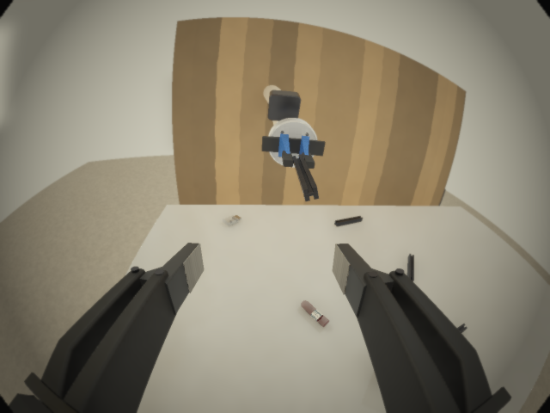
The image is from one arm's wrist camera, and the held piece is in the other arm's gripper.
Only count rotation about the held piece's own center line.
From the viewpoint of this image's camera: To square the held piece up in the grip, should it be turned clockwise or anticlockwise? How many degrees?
19° clockwise
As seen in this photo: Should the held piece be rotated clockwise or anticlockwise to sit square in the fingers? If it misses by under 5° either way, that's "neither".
clockwise
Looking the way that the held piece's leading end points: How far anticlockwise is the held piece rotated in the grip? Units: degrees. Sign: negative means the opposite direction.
-19
